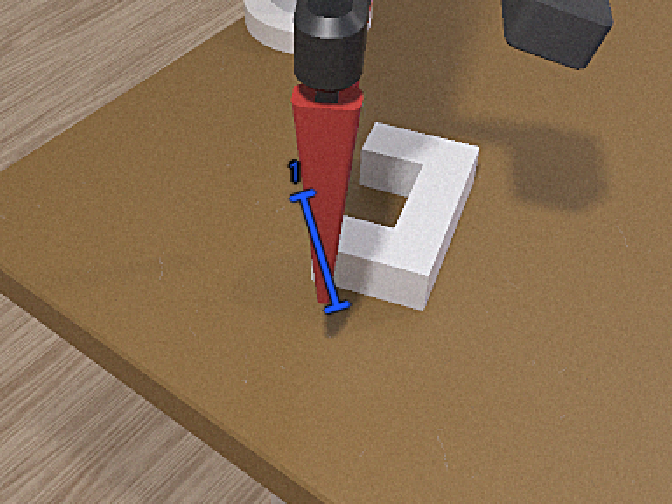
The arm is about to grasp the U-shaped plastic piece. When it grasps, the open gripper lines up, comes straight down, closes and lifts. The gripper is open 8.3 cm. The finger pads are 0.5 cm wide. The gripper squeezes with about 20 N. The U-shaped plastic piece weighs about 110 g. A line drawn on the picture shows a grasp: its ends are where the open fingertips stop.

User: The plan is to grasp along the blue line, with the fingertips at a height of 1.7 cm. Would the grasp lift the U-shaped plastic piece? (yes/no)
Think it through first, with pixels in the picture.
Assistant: Open fingertips: [302, 195] and [337, 307]
Way in: clear.
The fingers overlap it by 1.0 cm from their tips.
They meet a corner or a slope.
That's too steep for friction to hold.
Answer: no
